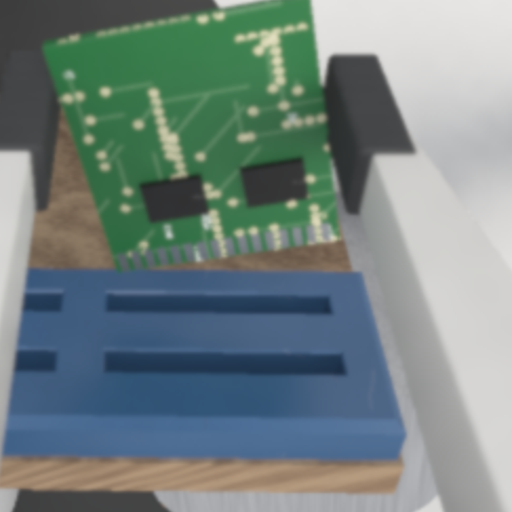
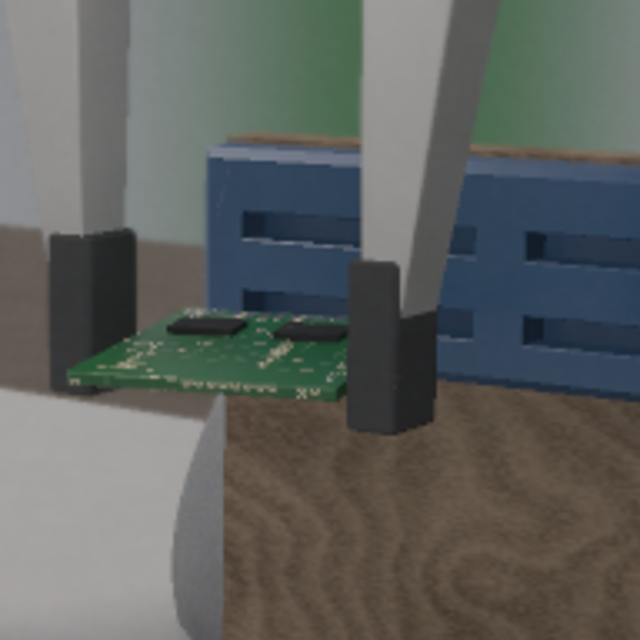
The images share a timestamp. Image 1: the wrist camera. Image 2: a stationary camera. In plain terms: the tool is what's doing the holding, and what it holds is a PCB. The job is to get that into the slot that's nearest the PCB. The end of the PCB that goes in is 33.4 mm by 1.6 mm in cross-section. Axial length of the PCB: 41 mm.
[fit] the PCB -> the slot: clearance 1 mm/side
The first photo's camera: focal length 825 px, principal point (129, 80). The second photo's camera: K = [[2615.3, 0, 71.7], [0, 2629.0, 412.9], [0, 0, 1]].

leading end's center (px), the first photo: (226, 253)
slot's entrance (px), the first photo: (218, 302)
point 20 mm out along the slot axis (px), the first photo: (227, 213)
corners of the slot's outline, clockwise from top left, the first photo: (107, 292), (327, 294), (332, 313), (106, 310)
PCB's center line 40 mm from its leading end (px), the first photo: (175, 26)
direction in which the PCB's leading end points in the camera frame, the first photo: [0.22, 0.81, 0.54]
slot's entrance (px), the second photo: (353, 314)
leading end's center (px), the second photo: (304, 320)
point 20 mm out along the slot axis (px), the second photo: (276, 333)
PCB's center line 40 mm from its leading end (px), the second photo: (201, 384)
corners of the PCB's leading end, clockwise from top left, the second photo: (184, 308), (429, 321), (429, 333), (185, 319)
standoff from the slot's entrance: 12.1 mm
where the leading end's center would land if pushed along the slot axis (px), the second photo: (351, 309)
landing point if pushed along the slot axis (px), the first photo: (221, 306)

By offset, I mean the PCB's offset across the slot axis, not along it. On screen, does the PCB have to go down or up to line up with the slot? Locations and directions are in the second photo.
Down

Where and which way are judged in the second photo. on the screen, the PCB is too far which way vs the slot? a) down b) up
b

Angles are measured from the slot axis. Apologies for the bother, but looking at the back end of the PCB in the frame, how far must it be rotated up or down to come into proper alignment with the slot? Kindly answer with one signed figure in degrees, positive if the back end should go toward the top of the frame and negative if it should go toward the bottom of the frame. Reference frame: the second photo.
+6°

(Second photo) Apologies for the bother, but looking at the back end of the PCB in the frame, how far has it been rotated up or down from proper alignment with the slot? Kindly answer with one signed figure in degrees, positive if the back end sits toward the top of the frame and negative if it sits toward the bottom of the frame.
-6°

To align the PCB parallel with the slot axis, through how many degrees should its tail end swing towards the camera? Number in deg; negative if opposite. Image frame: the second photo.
-12

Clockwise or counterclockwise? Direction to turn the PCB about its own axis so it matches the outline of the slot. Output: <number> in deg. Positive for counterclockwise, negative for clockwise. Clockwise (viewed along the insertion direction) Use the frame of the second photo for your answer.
0
